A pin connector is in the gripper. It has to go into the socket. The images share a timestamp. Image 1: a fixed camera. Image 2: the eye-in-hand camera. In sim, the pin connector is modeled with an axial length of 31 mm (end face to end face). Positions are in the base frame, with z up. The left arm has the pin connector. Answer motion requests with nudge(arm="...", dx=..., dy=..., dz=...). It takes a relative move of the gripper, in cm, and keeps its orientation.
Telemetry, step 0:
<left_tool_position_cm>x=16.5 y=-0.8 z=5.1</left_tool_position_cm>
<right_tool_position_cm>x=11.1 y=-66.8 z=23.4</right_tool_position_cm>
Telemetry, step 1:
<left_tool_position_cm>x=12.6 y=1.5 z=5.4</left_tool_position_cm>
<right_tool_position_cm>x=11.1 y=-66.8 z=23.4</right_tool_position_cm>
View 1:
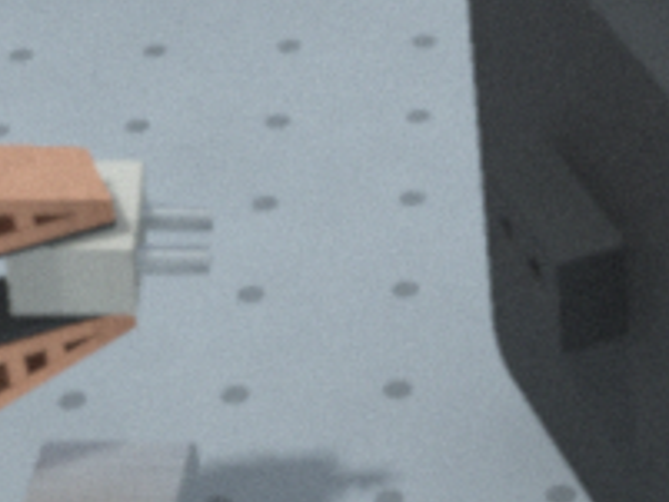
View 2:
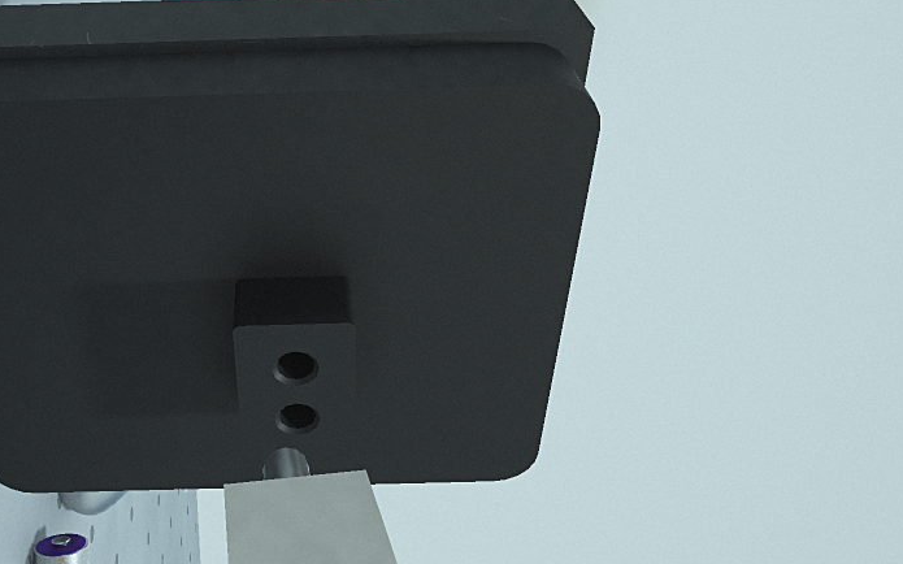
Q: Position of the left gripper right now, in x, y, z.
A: x=12.6 y=1.5 z=5.4
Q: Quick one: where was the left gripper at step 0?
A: x=16.5 y=-0.8 z=5.1
